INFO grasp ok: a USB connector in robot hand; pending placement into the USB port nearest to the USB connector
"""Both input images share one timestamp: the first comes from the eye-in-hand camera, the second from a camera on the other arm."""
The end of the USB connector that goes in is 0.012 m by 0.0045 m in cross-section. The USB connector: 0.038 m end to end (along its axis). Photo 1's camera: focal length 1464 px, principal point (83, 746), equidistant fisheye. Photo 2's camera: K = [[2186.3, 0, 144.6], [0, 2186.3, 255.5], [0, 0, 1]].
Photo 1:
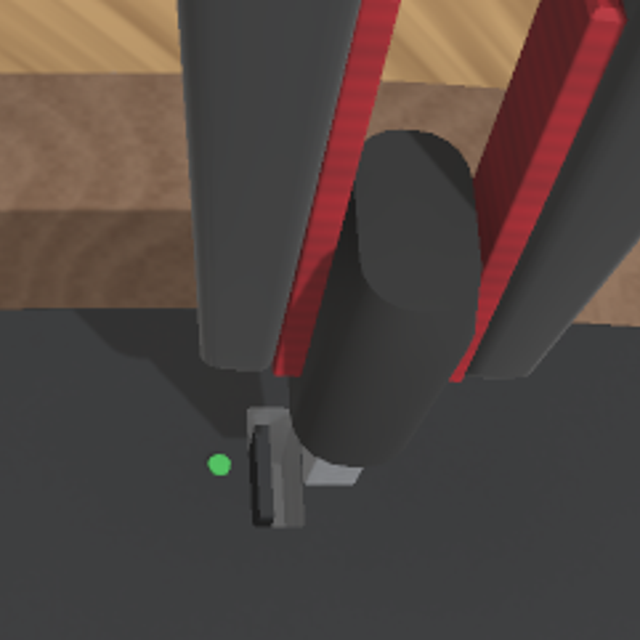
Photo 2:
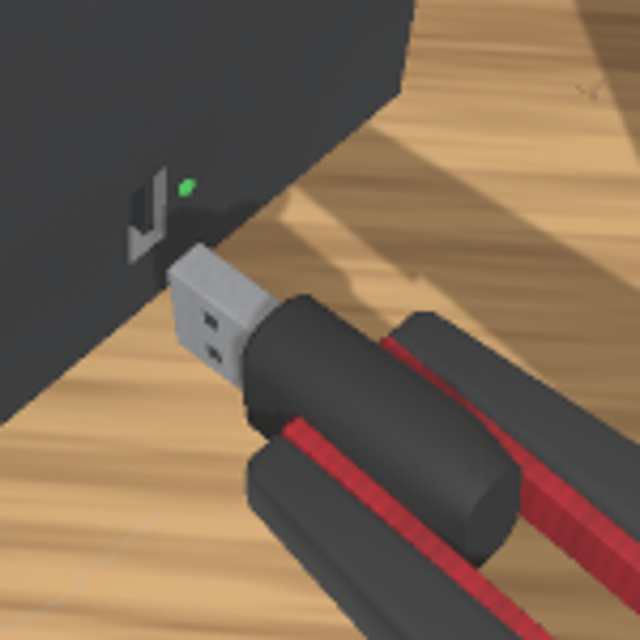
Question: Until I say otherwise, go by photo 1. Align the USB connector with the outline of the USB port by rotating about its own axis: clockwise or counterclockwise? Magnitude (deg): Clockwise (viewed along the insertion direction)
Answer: 0°
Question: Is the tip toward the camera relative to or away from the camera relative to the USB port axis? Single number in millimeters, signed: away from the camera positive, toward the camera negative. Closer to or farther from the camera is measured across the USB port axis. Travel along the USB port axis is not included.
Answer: +1
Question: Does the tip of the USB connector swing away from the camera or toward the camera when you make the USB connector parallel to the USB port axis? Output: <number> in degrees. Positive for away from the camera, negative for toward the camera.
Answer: -8
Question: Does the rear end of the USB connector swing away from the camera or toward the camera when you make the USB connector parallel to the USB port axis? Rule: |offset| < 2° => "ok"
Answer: away
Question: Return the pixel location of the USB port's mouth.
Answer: (275, 466)
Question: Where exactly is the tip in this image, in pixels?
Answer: (325, 420)
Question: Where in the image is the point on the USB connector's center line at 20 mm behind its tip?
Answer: (366, 330)
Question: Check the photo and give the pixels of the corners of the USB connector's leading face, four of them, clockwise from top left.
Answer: (297, 356), (347, 357), (354, 486), (302, 485)
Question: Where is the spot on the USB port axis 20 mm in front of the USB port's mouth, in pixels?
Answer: (304, 358)
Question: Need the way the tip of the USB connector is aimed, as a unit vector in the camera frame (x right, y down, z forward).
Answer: [0.00, 0.12, 0.99]
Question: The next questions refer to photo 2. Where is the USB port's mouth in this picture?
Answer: (148, 216)
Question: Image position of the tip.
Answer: (187, 292)
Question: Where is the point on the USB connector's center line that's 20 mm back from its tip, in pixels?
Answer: (339, 406)
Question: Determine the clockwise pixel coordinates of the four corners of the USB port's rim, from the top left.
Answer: (130, 195), (166, 166), (164, 235), (130, 263)
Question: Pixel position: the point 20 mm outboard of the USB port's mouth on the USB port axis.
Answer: (293, 340)
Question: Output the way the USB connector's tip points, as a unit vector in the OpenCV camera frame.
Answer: [-0.70, -0.52, 0.49]
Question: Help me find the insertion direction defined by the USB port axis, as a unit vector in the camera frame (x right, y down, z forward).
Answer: [-0.70, -0.60, 0.38]
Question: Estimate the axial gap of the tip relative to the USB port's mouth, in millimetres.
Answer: 9 mm
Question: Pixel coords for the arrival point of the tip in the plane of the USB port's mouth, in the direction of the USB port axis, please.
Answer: (123, 237)
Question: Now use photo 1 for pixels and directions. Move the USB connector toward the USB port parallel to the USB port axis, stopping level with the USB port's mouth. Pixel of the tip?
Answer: (311, 464)
